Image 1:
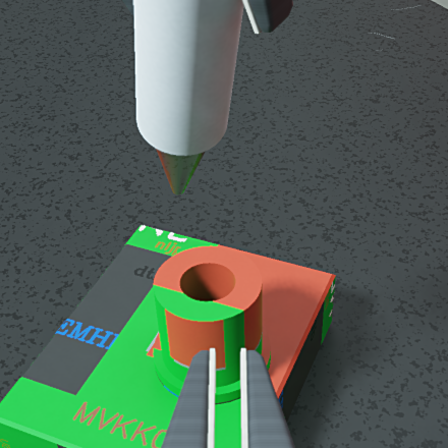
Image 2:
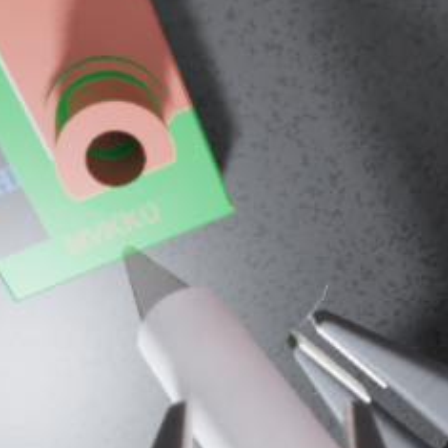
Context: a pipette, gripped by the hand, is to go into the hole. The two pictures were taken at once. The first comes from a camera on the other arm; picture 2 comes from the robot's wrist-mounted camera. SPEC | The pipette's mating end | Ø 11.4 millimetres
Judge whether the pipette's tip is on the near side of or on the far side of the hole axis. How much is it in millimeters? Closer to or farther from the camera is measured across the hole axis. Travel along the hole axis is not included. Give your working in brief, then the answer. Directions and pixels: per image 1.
Image 1: leading end at (178, 189), hole at (207, 281)
Image 2: leading end at (127, 251), hole at (115, 159)
Let g be the gap along the axis, d the offset away from image 1's camera, and s the offset to the right in image 1
s ≈ -4.4 mm
In image 1 it looks 17.4 mm out along the axis: 0.72 g + 0.69 d + 0.01 s = 17.4
In image 2 it looks 15.6 mm out along the axis: 0.37 g - 0.69 d - 0.62 s = 15.6
Solving: g = 27.8 mm, d = -3.7 mm
Answer: Near side, 3.7 mm
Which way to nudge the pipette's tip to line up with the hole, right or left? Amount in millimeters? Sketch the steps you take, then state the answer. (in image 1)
Leading end at (178, 189), hole at (207, 281)
Gap along the axis ≈ 27.6 mm
Pushed straight in, it lands at (187, 295)
Its miss has a component of 21.0 px left
Scale that way ≈ 4.74 px/mm
Offset = 21.0 / 4.74 = 4.4 mm
Answer: Right, 4.4 mm
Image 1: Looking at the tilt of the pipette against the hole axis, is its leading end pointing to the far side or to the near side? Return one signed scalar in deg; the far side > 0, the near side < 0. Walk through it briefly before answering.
If it were straight, the pipette would be seen about 53° from end-on
It's seen about 33° from end-on
Its rear end leans 53 - 33 = 20° to the near side, so its leading end points to the far side
Answer: 20
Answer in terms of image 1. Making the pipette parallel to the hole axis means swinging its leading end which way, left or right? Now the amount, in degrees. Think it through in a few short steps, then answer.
Leading end at (178, 189)
30 mm back along its center line: (184, 81)
If it were straight, that would be at (165, 40)
The difference has a component of 16.6 px right
At about 6.38 px/mm, that's 16.6 / 6.38 = 2.6 mm
Its rear end leans asin(2.6 / 30) = 5° that way, so its leading end points left
Answer: Right, 5°
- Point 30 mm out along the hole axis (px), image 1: (200, 166)
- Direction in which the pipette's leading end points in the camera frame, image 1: [-0.09, 0.49, 0.87]
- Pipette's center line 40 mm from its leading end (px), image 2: (240, 407)
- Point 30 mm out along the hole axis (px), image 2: (128, 226)
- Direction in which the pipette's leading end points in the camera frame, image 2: [-0.50, -0.58, 0.64]
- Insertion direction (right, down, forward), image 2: [-0.22, -0.50, 0.84]
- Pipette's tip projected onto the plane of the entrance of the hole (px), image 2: (116, 186)
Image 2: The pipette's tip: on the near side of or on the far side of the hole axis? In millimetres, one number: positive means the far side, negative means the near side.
5.8
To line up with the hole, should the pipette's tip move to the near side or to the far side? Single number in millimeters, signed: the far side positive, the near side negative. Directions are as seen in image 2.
-5.8
